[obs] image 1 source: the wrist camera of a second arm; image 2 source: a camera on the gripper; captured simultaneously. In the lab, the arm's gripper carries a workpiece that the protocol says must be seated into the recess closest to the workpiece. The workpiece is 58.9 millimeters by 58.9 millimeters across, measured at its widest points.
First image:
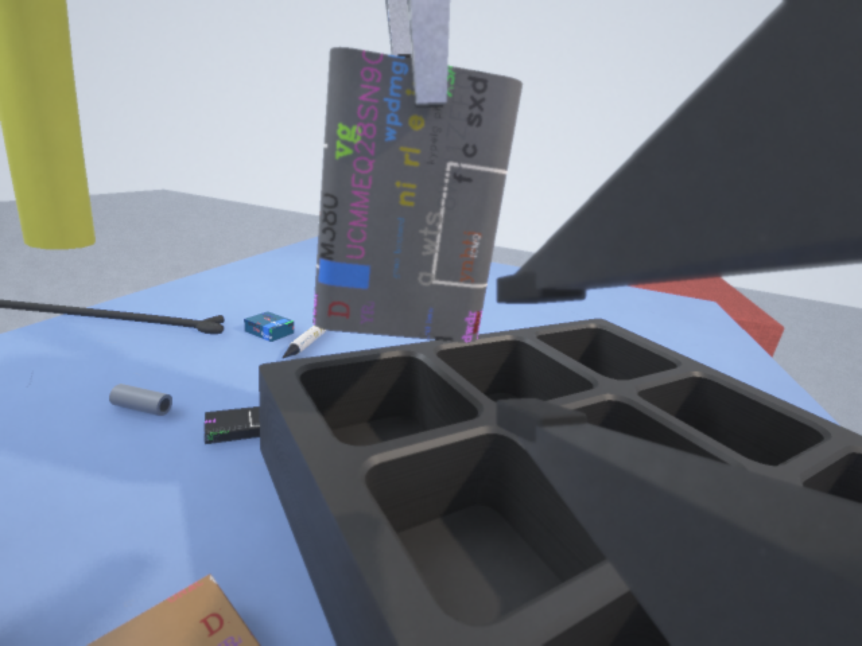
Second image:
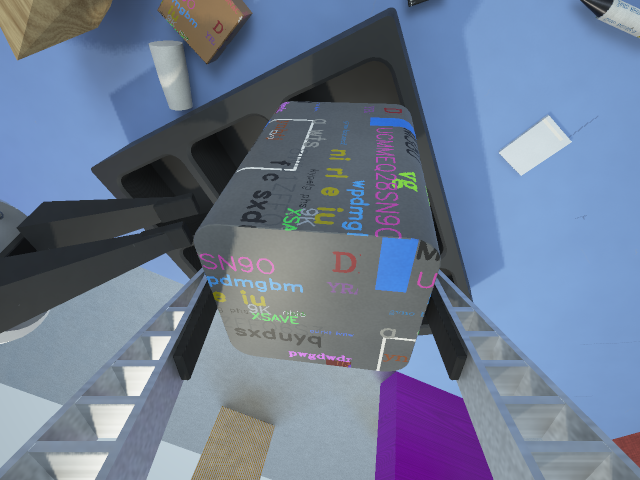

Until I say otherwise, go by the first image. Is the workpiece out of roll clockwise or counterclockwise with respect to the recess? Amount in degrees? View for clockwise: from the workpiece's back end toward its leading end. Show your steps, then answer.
Across its leading end, its midline runs from (319, 304) to (465, 318)
Matched to the recess, that would run from (323, 314) to (454, 309)
So it's rolled about 24° clockwise
Answer: 24 deg clockwise

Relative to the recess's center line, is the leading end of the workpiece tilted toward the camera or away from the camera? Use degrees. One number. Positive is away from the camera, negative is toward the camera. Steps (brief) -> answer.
If it were straight, the workpiece would be seen about 70° from end-on
It's seen about 73° from end-on
Its back end leans 73 - 70 = 3° away from the camera, so its leading end points toward the camera
Answer: -3

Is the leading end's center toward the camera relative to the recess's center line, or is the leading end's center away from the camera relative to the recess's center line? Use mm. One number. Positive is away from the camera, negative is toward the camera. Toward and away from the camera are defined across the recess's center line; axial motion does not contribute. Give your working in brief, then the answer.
The first image: leading end at (394, 311), recess at (387, 389)
The second image: leading end at (340, 166), recess at (349, 137)
Let g be the gap along the axis, d the offset away from the first image's camera, and s the offset to the right in the first image
s ≈ 0.0 mm
In the first image it looks 30.7 mm out along the axis: 0.87 g + 0.5 d = 30.7
In the second image it looks 0.5 mm across the axis (right is positive): 0.98 d + 0.19 s = 0.5
Solving: g = 35.0 mm, d = 0.5 mm
Answer: 0.5

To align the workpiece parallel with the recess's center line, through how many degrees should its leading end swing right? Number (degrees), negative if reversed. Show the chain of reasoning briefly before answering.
Leading end at (394, 311)
50 mm back along its center line: (409, 182)
If it were straight, that would be at (406, 182)
The difference has a component of 3.2 px right
At about 2.76 px/mm, that's 3.2 / 2.76 = 1.2 mm
Its back end leans asin(1.2 / 50) = 1° that way, so its leading end points left
Answer: 1

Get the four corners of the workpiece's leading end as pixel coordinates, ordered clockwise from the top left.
(326, 286), (453, 299), (482, 344), (309, 329)

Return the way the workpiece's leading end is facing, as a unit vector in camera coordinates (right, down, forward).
[-0.14, 0.94, 0.30]

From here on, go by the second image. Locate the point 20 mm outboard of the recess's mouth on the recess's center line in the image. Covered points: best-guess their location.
(343, 152)

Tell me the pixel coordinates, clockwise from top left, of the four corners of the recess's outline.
(276, 105), (385, 54), (419, 168), (322, 197)

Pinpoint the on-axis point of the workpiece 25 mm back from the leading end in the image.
(335, 195)

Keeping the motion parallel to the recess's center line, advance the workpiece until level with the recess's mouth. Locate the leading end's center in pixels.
(350, 137)

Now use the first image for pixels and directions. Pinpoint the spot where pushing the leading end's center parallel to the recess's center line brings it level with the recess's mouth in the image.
(387, 388)
